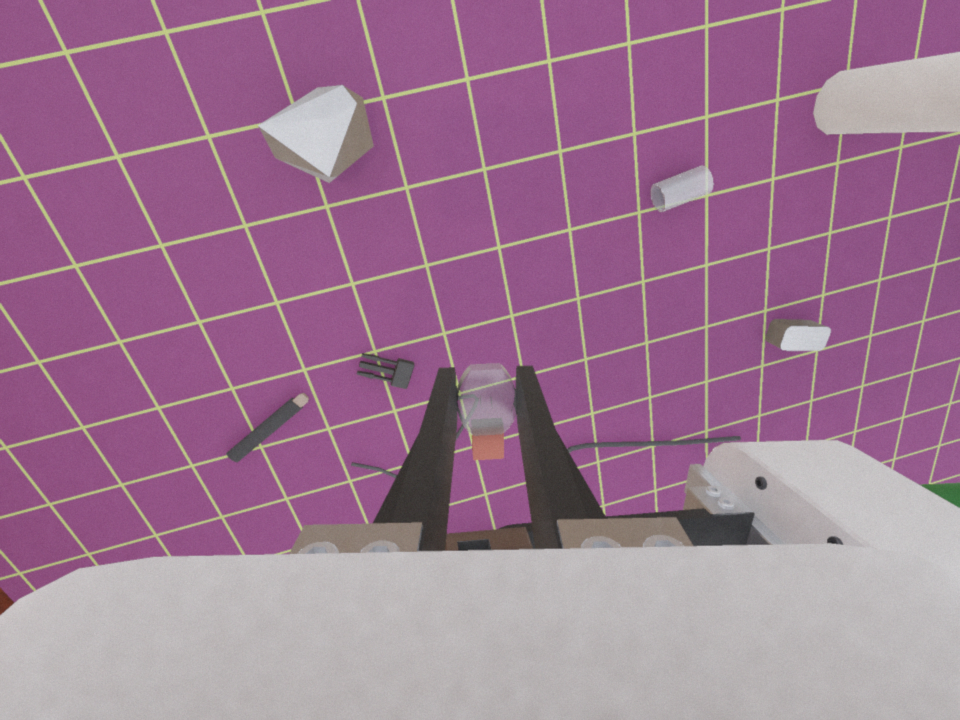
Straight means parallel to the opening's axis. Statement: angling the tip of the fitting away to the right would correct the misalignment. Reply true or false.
false

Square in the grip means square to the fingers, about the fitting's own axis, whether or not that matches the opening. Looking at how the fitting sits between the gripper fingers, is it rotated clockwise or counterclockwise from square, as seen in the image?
Counterclockwise

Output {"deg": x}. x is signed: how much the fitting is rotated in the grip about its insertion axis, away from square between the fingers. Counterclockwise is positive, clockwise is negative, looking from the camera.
{"deg": 4.2}

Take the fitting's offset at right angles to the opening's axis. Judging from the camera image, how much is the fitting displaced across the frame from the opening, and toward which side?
4.0 mm toward the right

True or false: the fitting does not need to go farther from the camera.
True

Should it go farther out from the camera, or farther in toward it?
Farther in toward the camera, 10.9 mm.

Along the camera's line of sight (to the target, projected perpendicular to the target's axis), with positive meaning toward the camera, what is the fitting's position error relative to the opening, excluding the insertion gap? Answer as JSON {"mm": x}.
{"mm": -10.9}
